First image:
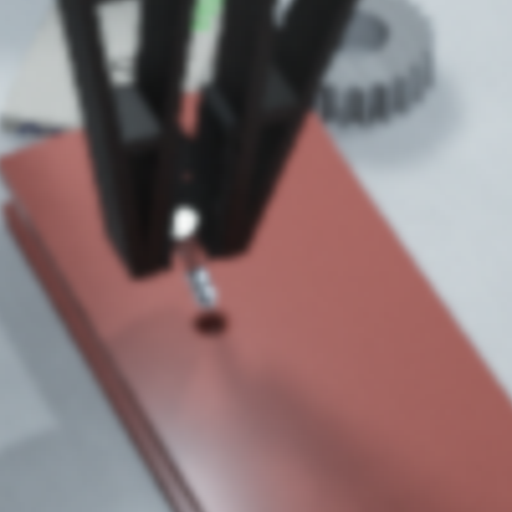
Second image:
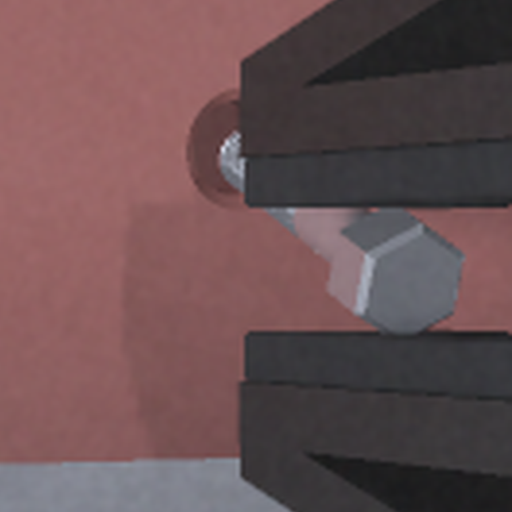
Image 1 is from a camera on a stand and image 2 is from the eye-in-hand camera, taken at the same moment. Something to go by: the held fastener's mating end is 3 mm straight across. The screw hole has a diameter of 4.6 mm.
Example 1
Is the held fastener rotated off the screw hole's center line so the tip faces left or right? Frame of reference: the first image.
Right
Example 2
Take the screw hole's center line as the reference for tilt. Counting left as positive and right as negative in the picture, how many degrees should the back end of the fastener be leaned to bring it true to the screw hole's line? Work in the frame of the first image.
-11.6°
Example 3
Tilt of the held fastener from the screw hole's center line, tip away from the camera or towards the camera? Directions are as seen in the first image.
Away
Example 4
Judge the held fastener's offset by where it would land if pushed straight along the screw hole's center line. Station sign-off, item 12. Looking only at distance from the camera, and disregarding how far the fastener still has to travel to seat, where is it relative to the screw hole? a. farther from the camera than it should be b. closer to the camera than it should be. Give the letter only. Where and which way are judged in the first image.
a
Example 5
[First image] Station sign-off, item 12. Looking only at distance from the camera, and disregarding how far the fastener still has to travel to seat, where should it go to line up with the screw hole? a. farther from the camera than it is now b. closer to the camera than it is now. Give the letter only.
b
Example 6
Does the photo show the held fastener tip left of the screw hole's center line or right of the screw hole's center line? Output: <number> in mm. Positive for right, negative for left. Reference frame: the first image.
-0.5
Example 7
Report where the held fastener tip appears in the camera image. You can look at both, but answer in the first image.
(206, 300)
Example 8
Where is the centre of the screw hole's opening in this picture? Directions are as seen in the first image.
(211, 323)
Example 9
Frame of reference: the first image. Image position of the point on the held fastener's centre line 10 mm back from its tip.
(189, 256)
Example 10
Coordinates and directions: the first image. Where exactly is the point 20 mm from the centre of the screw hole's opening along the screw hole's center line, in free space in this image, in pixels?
(205, 224)
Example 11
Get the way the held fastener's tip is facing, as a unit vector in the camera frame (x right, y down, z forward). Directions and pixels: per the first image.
[0.19, 0.67, 0.72]
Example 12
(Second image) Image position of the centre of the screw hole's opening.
(242, 148)
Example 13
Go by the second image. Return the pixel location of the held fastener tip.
(247, 155)
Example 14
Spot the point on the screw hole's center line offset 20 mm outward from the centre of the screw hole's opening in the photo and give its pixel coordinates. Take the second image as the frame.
(461, 204)
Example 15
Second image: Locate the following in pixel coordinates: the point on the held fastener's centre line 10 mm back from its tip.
(340, 228)
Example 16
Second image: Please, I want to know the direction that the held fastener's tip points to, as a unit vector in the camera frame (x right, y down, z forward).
[-0.36, -0.35, 0.86]
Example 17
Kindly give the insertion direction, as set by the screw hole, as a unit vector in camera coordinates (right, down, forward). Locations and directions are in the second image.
[-0.41, -0.15, 0.90]
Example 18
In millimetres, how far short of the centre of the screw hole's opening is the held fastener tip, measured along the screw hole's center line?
3.3 mm
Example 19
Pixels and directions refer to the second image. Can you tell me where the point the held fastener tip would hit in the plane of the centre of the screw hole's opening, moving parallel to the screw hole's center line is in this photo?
(215, 147)
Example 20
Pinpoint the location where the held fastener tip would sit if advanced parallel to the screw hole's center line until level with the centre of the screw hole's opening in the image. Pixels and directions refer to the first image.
(207, 316)
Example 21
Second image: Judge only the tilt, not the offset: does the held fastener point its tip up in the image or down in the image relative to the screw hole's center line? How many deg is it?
11.9° up
